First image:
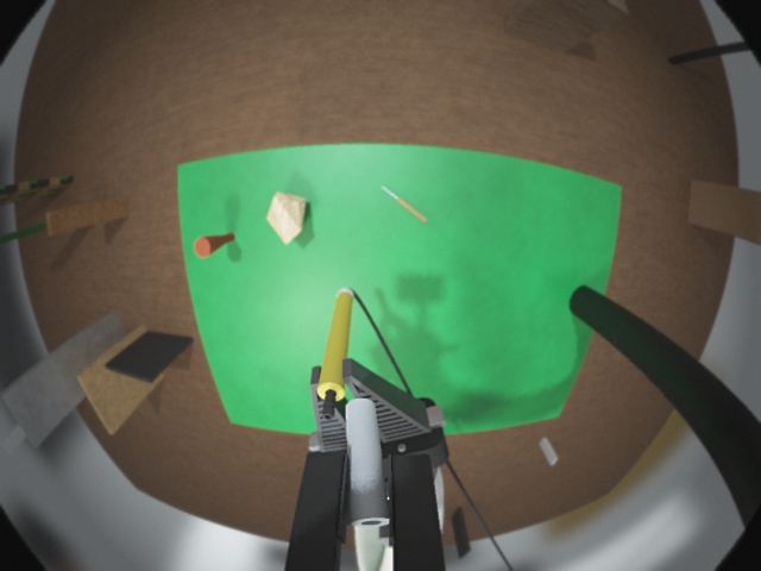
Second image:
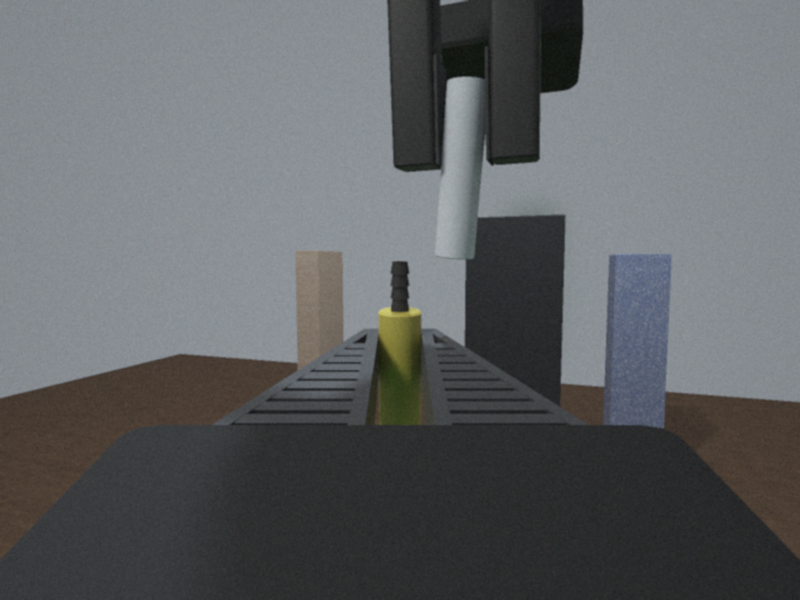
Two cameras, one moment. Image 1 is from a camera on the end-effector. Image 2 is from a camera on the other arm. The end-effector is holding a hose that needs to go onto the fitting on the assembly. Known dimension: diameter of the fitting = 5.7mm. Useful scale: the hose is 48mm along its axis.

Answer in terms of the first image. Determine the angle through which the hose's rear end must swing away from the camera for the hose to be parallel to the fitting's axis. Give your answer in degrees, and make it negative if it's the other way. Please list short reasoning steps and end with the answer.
Leading end at (360, 406)
30 mm back along its center line: (366, 472)
If it were straight, that would be at (359, 472)
The difference has a component of 0.6 px further from the camera
At about 1.29 px/mm, that's 0.6 / 1.29 = 0.5 mm
Its rear end leans asin(0.5 / 30) = 1° that way, so its leading end points nearer to the camera
=> -1

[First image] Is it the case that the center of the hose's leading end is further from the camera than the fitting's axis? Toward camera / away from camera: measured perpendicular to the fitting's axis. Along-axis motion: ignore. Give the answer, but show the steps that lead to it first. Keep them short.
The first image: leading end at (360, 406), fitting at (327, 417)
The second image: leading end at (454, 256), fitting at (400, 261)
Let g be the gap along the axis, d the offset away from the first image's camera, and s the offset to the right in the first image
s ≈ 13.2 mm
In the first image it looks -5.9 mm out along the axis: 0.79 g + 0.61 d - 0.04 s = -5.9
In the second image it looks 1.4 mm out along the axis: 1.0 g - 0.08 d - 0.04 s = 1.4
Solving: g = 1.1 mm, d = -10.2 mm
=> No

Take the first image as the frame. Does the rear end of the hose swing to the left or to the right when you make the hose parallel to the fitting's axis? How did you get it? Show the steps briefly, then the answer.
Leading end at (360, 406)
30 mm back along its center line: (366, 472)
If it were straight, that would be at (359, 472)
The difference has a component of 6.3 px to the right
At about 3.05 px/mm, that's 6.3 / 3.05 = 2.1 mm
Its rear end leans asin(2.1 / 30) = 4° that way, so its leading end points to the left
=> Left
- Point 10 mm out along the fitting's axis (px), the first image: (325, 435)
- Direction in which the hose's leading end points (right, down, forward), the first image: [-0.11, -0.43, 0.90]
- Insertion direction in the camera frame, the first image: [-0.04, -0.41, 0.91]
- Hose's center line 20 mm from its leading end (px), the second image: (459, 188)
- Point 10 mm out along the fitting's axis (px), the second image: (400, 226)
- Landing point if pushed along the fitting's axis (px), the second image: (454, 260)
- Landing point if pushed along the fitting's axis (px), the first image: (360, 405)

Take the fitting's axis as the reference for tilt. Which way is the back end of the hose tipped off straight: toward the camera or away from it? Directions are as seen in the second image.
The back end is tipped toward the camera.
